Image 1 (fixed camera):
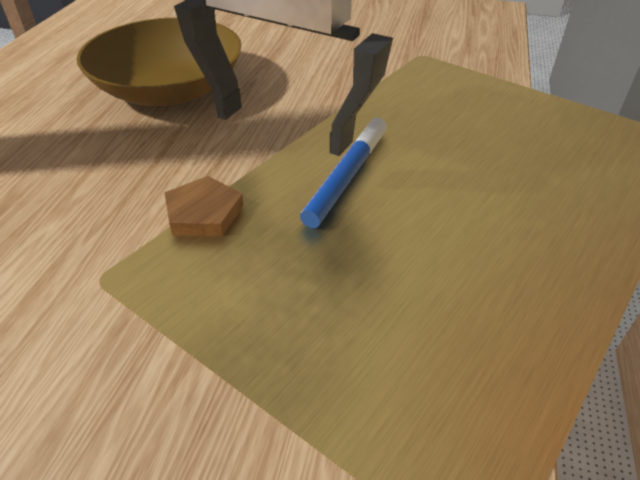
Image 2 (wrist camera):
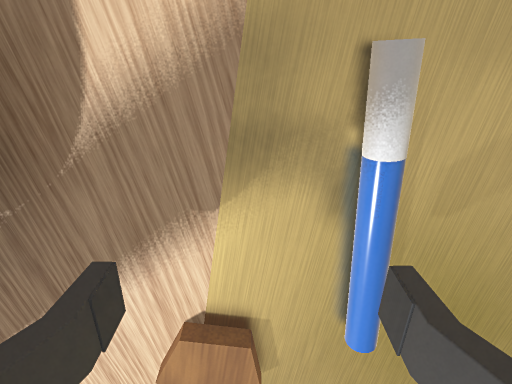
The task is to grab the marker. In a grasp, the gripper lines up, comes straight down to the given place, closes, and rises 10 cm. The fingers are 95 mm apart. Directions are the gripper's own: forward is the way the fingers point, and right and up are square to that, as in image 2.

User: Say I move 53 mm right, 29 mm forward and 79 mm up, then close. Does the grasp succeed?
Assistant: Yes
